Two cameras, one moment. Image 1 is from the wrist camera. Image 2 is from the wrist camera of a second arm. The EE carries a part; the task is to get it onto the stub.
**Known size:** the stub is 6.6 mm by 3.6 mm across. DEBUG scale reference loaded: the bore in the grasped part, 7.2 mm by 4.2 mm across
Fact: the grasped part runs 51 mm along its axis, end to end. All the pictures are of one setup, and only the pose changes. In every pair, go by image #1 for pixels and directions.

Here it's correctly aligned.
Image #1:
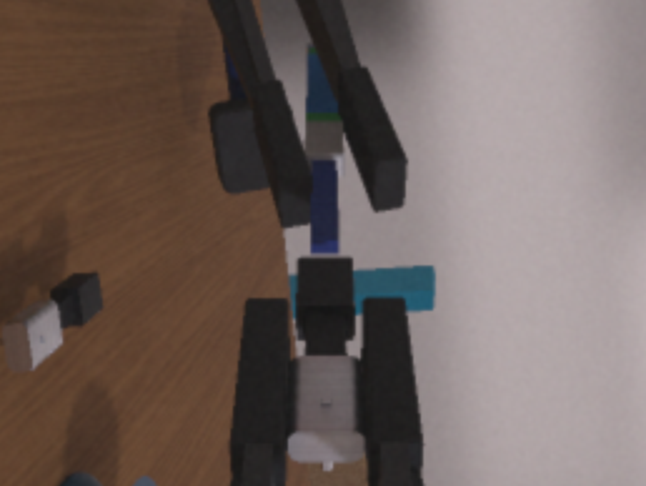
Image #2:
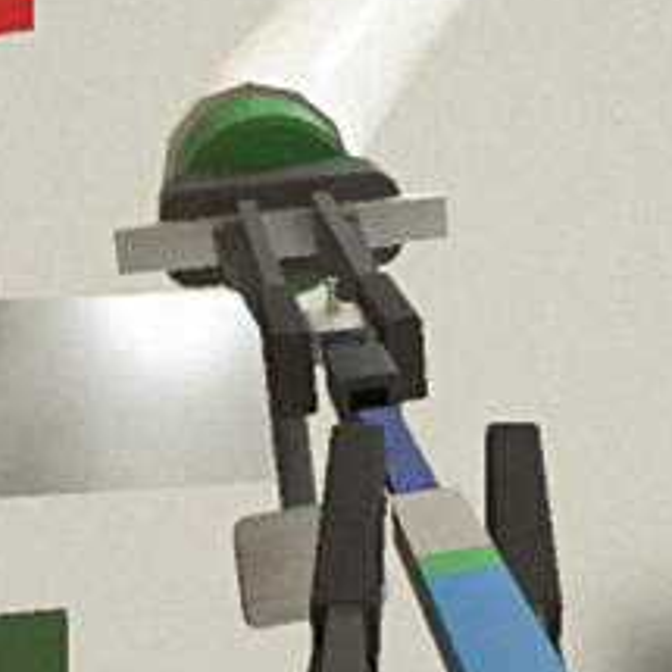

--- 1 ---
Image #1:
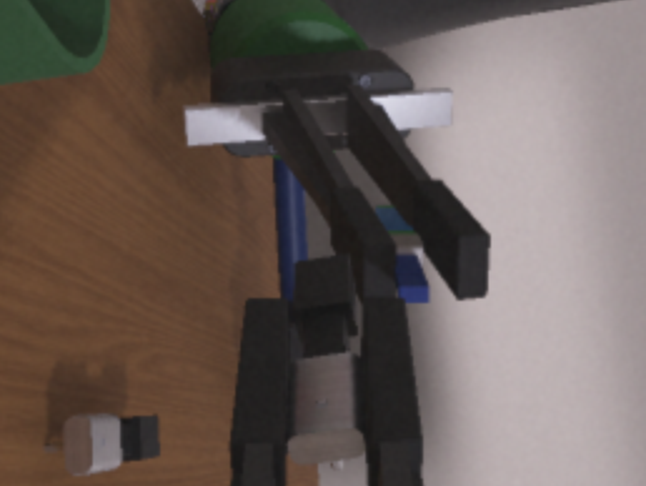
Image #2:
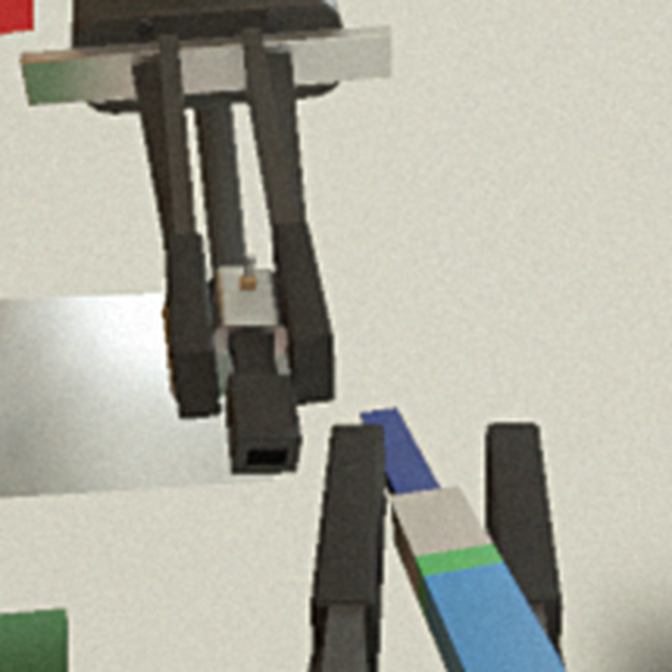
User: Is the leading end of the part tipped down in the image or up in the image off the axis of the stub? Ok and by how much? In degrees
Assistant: Up, 22.9°
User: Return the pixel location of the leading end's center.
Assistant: [325, 273]
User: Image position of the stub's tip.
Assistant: [414, 295]
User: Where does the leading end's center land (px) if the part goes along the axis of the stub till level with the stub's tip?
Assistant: [325, 269]

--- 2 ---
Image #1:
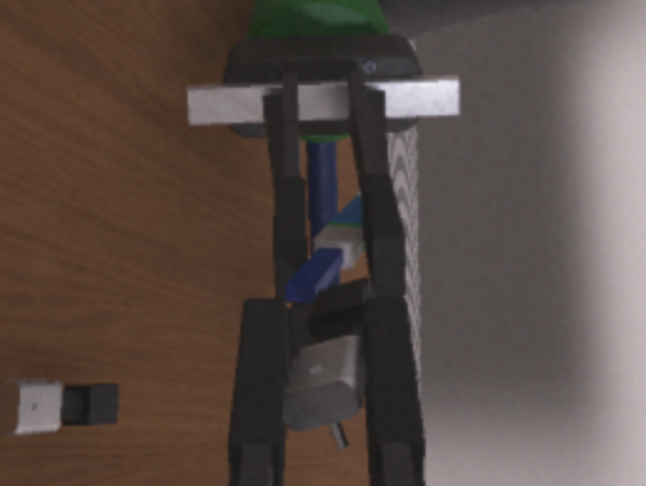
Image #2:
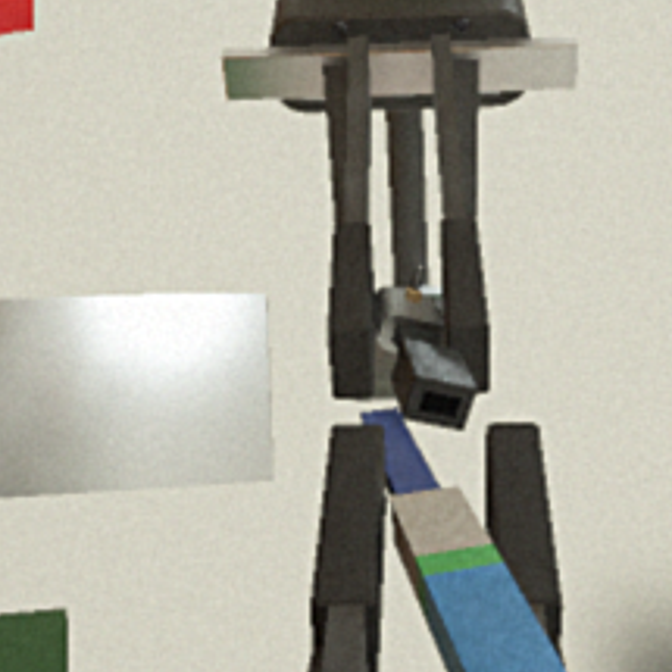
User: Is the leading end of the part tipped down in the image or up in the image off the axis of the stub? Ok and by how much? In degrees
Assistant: Up, 4.2°
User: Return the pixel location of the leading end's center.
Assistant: [349, 301]
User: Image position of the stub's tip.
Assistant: [300, 293]
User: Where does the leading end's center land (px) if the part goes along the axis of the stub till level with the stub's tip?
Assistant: [349, 300]
